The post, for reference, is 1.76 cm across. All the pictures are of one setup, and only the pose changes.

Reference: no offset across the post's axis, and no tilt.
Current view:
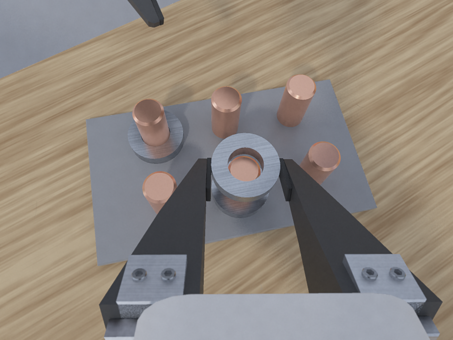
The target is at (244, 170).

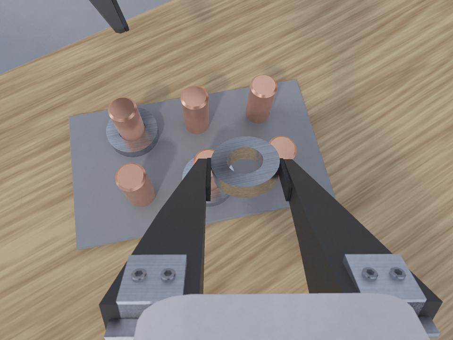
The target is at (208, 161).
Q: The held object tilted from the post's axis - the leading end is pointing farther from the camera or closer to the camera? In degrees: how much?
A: 21 degrees closer
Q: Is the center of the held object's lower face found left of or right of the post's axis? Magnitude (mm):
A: 21 mm right
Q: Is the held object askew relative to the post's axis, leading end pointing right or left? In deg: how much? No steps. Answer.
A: 8 degrees right
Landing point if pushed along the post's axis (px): (242, 182)
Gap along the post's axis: 18 mm

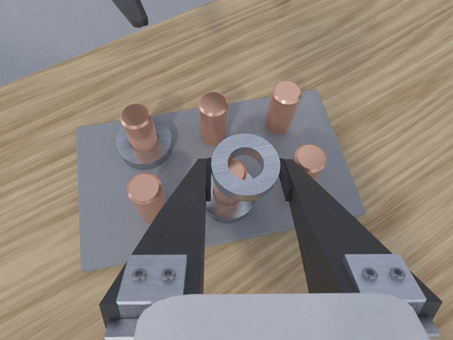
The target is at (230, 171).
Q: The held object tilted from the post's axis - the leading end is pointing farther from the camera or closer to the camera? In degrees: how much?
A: 0 degrees
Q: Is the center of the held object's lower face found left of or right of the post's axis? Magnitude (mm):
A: 7 mm right
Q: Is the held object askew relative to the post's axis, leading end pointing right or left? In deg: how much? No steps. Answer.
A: 0 degrees
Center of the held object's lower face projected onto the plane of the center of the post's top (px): (244, 171)
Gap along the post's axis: 1 mm

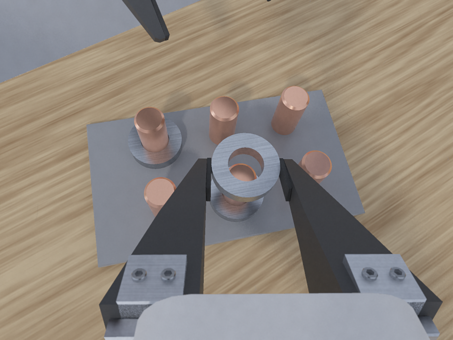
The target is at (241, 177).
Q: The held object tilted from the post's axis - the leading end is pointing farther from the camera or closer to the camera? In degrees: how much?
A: 0 degrees
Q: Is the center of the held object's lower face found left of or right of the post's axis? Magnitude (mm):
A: 0 mm
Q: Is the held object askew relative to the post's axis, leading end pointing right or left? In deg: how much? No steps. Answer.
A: 0 degrees
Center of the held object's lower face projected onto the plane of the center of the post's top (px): (241, 176)
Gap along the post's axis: 11 mm

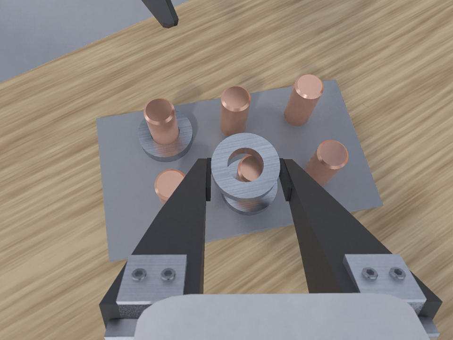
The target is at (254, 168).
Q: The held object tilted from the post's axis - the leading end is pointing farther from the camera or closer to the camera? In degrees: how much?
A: 3 degrees farther
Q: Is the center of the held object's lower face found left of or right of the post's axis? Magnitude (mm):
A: 5 mm left
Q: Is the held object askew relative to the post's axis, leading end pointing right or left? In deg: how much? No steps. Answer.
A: 1 degree right
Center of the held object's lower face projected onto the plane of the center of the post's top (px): (244, 171)
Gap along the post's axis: 3 mm

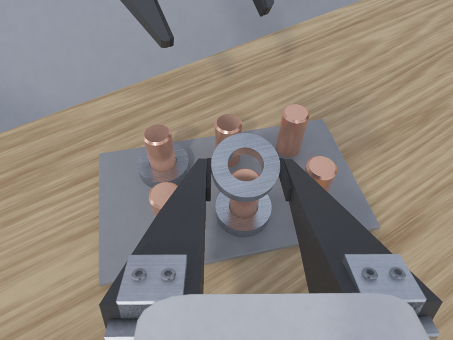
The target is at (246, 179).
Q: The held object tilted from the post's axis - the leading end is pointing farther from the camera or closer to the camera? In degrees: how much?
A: 16 degrees farther
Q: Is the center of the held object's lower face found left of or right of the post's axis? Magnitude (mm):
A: 1 mm left
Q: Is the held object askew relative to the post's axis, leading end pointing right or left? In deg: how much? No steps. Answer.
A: 3 degrees left
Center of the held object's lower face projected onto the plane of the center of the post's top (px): (243, 181)
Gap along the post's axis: 11 mm

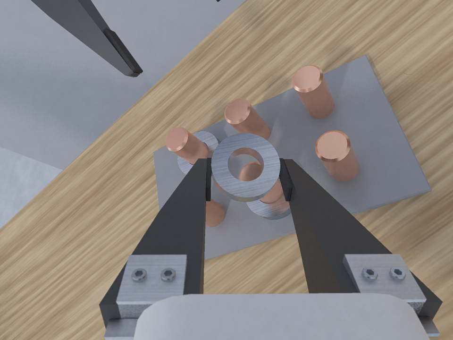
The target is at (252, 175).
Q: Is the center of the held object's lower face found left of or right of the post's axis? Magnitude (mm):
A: 0 mm
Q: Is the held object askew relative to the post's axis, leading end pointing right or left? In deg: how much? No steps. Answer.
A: 29 degrees left
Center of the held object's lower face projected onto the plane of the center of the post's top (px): (252, 176)
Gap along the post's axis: 10 mm

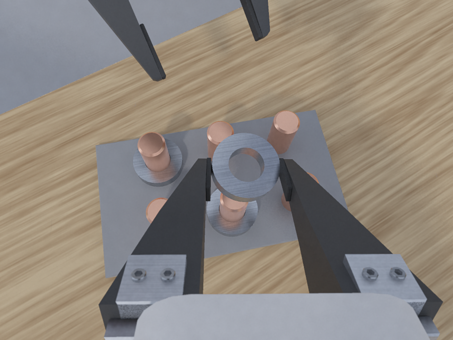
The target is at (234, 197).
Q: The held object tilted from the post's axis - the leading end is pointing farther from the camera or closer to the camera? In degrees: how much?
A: 0 degrees
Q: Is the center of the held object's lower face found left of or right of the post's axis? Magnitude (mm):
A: 2 mm right
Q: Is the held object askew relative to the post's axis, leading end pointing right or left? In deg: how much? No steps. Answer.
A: 6 degrees left
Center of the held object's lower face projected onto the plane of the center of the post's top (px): (239, 188)
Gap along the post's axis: 31 mm
